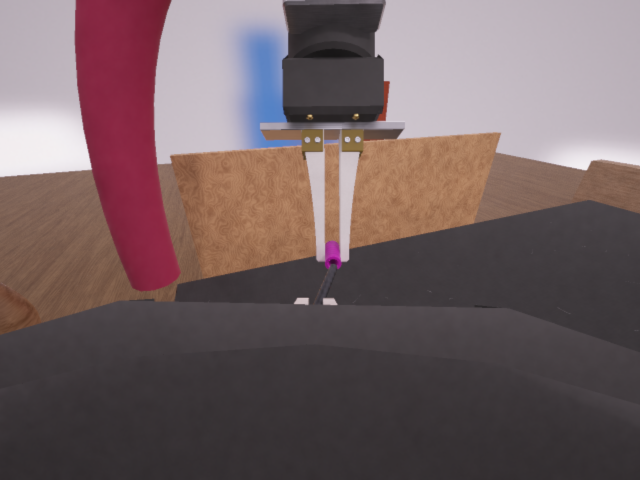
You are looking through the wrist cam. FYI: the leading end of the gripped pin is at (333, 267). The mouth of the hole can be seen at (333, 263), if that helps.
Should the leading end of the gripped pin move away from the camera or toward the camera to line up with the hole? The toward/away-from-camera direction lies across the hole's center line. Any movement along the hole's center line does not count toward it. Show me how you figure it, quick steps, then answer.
Leading end at (333, 267), hole at (333, 263)
Gap along the axis ≈ 8.0 mm
Pushed straight in, it lands at (333, 261)
Its miss has a component of 2.1 px toward the camera
Scale that way ≈ 1.08 px/mm
Offset = 2.1 / 1.08 = 1.9 mm
=> Away
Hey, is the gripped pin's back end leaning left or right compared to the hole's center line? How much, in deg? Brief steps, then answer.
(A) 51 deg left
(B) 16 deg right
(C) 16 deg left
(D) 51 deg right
Leading end at (333, 267)
30 mm back along its center line: (323, 293)
If it were straight, that would be at (335, 293)
The difference has a component of 12.7 px left
At about 1.55 px/mm, that's 12.7 / 1.55 = 8.2 mm
Its back end leans asin(8.2 / 30) = 16° that way, so its leading end points right
=> C
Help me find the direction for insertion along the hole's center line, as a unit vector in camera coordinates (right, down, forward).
[0.00, -0.48, 0.88]
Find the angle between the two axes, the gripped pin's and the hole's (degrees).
16
